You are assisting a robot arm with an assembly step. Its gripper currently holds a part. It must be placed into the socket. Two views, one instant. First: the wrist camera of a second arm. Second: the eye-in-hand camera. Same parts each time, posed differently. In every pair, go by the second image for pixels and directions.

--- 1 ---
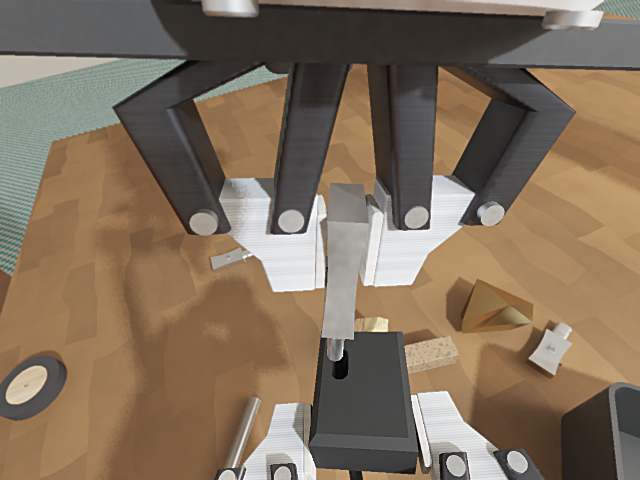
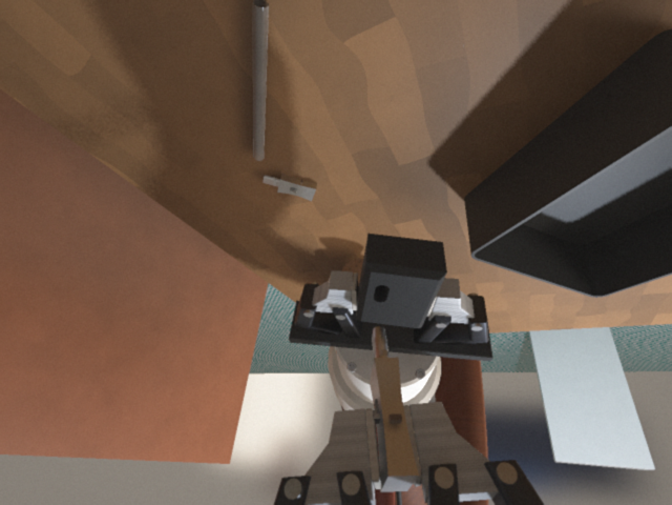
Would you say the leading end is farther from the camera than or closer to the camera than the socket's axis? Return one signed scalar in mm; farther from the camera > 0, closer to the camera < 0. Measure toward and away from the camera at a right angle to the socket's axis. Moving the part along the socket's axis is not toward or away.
+4
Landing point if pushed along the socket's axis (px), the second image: (379, 300)
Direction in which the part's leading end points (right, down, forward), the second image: [-0.03, -0.70, 0.71]
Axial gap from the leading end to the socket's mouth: 14 mm

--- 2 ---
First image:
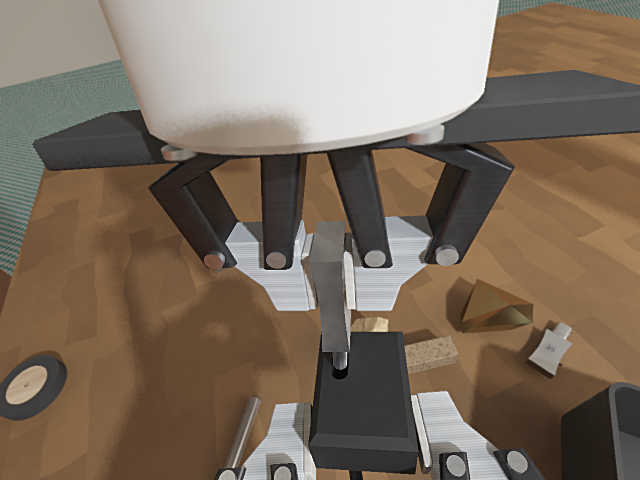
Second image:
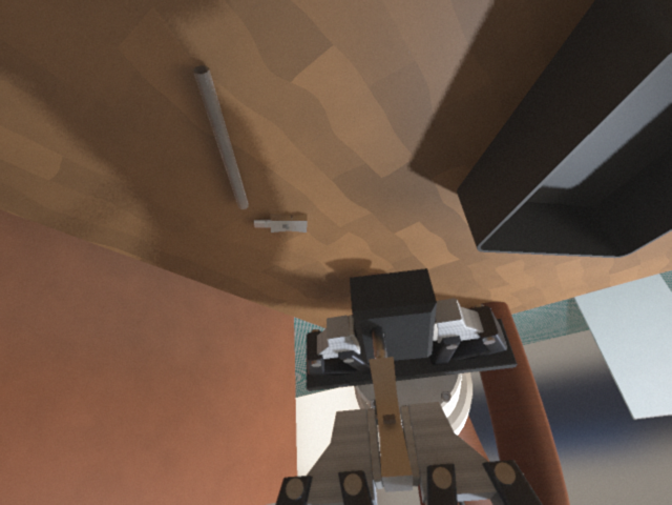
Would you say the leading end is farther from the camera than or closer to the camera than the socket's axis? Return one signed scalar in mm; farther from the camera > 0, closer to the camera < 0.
-2
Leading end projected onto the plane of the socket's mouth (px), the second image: (377, 332)
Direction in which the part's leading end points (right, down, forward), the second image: [-0.03, -0.70, 0.71]
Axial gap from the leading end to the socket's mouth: 0 mm

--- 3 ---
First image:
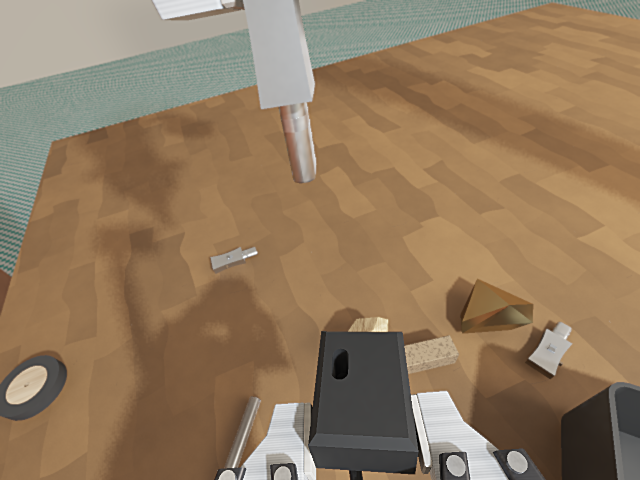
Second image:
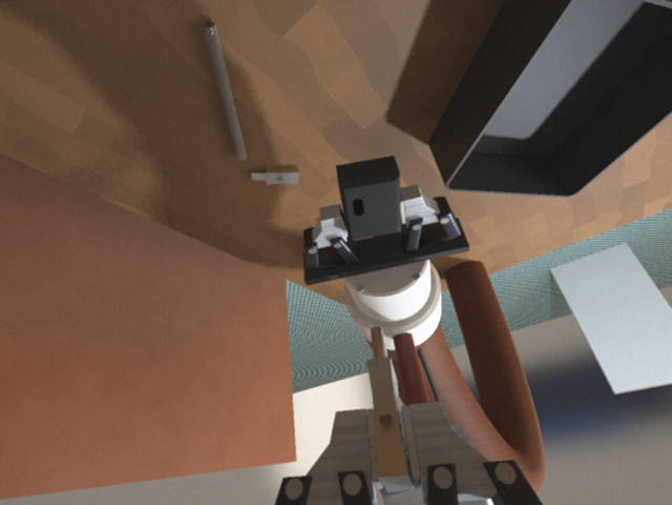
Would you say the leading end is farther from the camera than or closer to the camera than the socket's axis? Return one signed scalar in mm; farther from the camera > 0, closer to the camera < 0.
+3
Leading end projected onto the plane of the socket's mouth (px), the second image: (356, 212)
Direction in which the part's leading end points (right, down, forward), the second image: [-0.03, -0.70, 0.71]
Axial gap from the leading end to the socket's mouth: 67 mm
